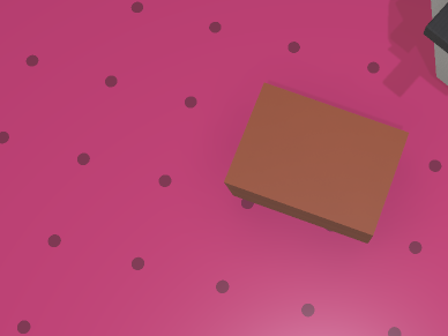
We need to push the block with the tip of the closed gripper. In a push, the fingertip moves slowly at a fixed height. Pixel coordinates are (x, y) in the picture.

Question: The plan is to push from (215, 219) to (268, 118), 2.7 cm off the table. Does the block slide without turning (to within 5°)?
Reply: No
